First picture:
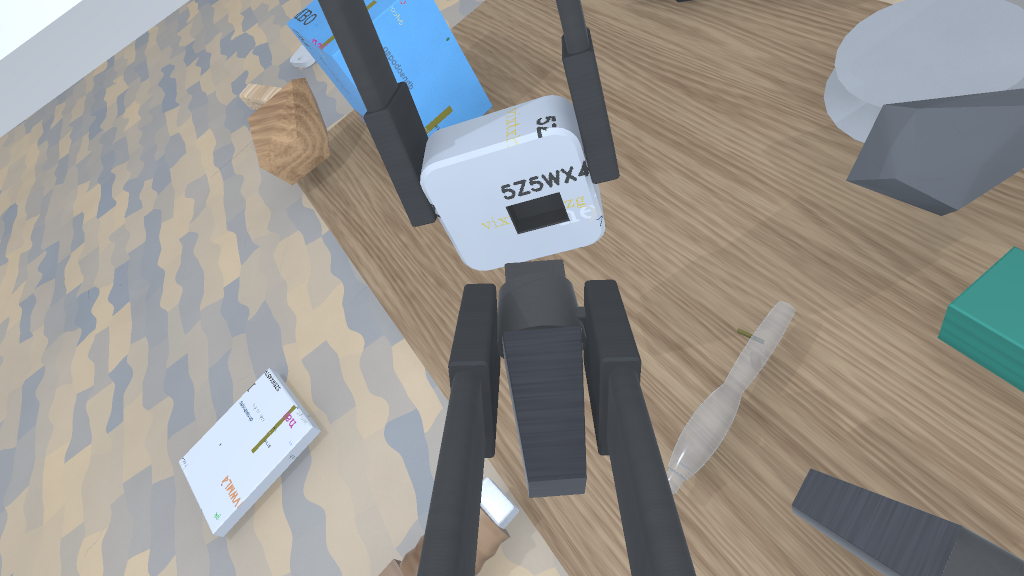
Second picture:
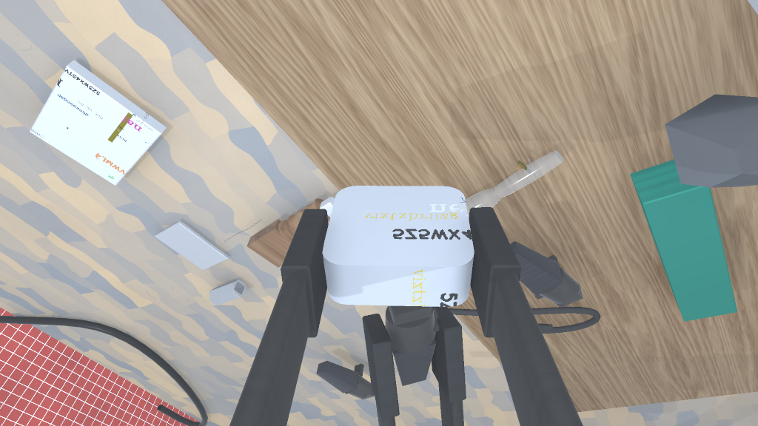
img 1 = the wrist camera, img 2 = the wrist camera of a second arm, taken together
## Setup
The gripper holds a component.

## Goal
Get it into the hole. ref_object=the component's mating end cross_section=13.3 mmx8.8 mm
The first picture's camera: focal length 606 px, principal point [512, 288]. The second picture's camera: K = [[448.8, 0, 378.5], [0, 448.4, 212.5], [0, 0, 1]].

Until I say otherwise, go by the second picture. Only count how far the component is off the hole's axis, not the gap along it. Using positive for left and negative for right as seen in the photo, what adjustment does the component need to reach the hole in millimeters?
-1.6 mm
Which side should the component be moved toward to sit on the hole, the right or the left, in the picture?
right
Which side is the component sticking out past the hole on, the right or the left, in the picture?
left
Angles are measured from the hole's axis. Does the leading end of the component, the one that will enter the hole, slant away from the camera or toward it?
toward
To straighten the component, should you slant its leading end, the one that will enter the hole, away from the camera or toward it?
away
